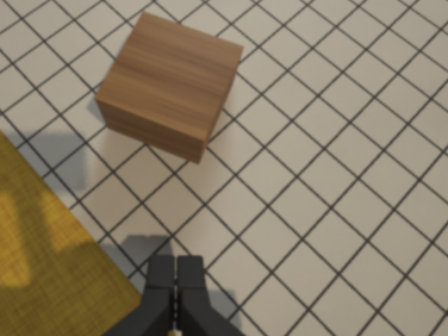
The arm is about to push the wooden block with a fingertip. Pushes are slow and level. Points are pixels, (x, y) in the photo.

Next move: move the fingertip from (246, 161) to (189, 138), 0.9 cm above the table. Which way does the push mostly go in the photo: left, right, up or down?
left

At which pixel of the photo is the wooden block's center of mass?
(171, 90)

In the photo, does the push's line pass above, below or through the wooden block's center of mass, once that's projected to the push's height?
Below it

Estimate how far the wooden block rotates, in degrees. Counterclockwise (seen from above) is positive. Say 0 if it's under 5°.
-20
